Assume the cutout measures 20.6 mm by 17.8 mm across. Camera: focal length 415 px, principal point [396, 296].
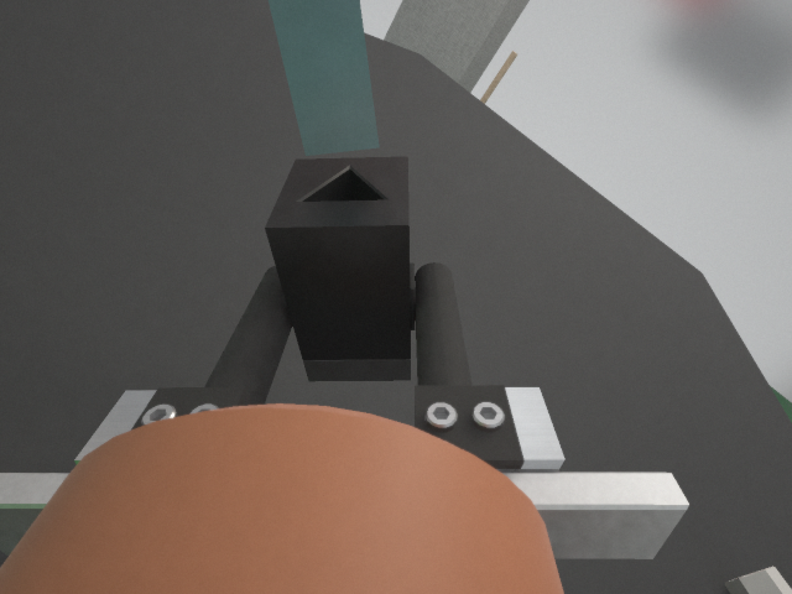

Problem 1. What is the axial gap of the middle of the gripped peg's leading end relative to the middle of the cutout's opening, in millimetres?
7.2 mm

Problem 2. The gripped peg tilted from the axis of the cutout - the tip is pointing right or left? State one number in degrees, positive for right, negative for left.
+4

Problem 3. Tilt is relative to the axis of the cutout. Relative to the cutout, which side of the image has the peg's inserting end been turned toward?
Right

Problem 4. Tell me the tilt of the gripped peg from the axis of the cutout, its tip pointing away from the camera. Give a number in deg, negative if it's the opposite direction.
-6

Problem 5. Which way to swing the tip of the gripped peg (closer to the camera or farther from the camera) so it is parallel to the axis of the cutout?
Farther

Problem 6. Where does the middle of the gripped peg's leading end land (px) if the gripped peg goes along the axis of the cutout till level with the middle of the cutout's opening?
[347, 171]

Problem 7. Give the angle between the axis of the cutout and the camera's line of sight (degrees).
63°

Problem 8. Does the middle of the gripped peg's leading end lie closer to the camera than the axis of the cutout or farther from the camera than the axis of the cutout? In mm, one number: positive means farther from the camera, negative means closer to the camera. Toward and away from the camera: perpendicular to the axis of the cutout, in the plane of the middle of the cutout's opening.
+8.7

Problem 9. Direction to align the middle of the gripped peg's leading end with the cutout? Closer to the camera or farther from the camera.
Closer

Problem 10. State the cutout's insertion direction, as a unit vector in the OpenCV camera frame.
[0.03, 0.74, 0.67]

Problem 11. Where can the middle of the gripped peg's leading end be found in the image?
[344, 145]

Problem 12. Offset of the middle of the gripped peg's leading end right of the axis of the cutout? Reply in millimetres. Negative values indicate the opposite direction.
+1.2

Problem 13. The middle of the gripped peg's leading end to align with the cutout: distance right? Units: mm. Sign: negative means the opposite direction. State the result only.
-1.2

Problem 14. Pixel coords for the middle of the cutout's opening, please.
[344, 187]

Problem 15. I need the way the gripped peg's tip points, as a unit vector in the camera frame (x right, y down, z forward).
[0.11, 0.80, 0.60]

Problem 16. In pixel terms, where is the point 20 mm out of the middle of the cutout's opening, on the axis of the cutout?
[334, 103]

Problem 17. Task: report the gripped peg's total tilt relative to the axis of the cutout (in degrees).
7°
